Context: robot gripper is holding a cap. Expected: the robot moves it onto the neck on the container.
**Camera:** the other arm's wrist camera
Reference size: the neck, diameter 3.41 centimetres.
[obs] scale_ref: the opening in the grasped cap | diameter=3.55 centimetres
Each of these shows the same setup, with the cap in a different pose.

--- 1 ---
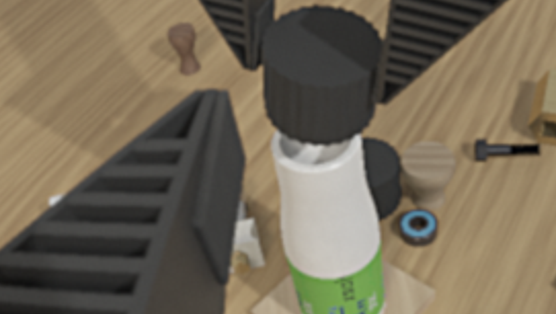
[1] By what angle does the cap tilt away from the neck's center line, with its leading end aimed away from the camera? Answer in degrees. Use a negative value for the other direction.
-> 8
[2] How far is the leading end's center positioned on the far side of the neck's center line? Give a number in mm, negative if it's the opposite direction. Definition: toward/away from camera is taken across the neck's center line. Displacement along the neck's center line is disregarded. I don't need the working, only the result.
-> -5.3
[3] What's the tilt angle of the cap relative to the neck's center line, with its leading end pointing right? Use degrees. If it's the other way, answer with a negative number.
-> -7
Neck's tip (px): [315, 139]

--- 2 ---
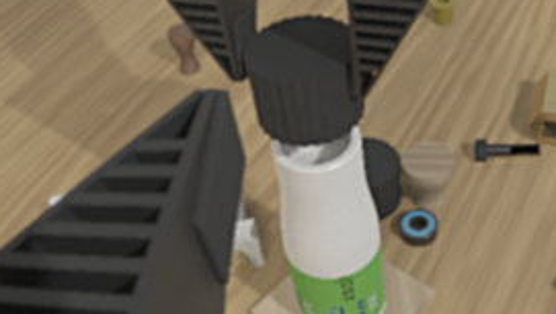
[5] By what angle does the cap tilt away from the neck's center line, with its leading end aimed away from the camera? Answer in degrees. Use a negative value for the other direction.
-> 0
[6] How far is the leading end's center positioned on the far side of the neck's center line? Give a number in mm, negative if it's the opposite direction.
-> 0.0
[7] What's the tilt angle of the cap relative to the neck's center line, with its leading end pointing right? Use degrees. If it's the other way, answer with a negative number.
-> 0
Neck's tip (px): [315, 139]

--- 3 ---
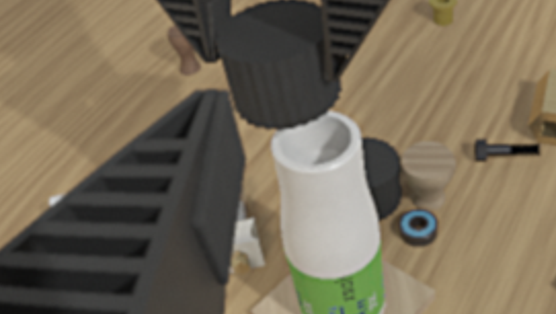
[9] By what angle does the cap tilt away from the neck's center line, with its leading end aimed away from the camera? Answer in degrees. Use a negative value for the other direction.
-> -1
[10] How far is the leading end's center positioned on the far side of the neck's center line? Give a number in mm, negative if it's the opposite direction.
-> 3.2
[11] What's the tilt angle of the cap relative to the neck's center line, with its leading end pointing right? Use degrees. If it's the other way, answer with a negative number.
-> 2
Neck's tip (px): [315, 139]

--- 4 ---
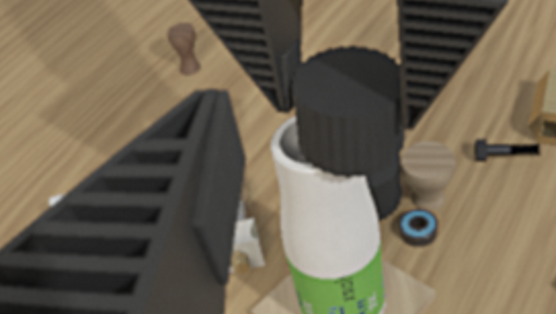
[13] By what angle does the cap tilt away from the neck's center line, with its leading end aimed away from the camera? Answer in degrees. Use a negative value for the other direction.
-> 1
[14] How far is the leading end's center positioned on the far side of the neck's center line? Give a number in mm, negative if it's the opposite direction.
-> -4.6
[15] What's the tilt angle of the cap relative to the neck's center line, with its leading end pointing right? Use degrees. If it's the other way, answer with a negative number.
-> -3
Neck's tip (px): [315, 139]

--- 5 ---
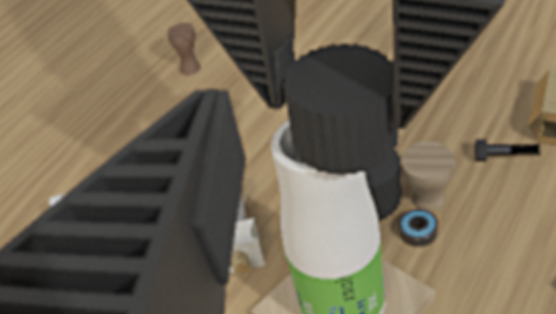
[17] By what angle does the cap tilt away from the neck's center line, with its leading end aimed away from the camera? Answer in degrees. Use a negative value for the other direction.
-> 1
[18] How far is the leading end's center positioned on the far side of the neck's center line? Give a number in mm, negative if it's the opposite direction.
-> -4.5
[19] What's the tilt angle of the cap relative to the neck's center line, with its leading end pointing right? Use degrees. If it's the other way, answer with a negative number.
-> -2
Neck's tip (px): [315, 139]

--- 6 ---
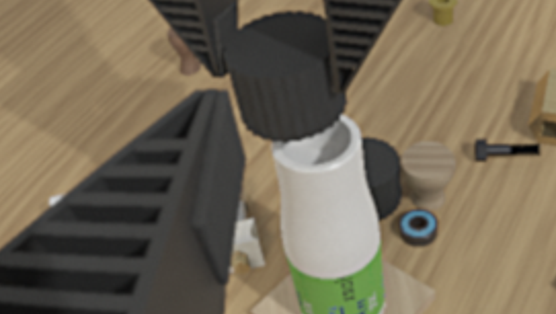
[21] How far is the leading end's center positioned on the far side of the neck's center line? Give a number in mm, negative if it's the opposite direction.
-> 2.2
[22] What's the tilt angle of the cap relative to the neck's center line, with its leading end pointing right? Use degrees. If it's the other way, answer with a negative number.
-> 1
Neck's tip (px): [315, 139]

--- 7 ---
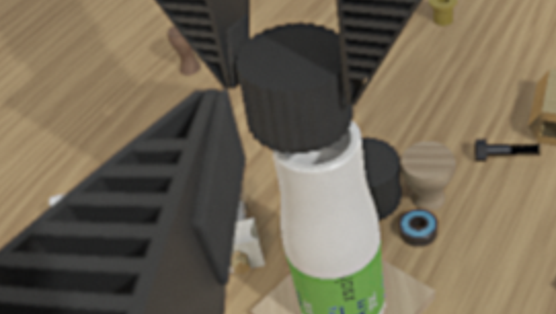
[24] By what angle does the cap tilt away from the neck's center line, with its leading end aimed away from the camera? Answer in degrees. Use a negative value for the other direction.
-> 1
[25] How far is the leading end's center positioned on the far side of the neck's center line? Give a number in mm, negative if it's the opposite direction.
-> 1.0
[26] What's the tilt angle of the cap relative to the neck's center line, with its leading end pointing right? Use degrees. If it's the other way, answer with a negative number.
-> -2
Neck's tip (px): [315, 139]

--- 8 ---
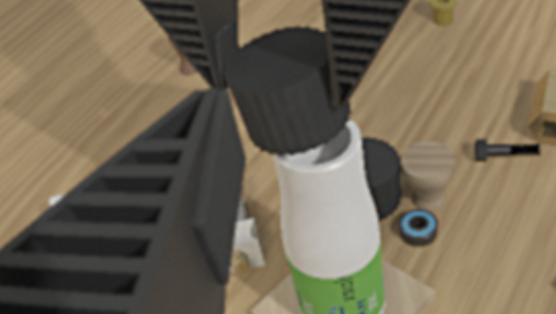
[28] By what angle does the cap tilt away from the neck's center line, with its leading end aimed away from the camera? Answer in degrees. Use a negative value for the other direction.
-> -4
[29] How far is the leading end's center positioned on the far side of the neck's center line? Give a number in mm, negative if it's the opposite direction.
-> 2.2
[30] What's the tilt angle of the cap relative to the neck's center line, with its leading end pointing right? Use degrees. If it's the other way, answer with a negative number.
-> 8
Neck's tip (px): [315, 139]
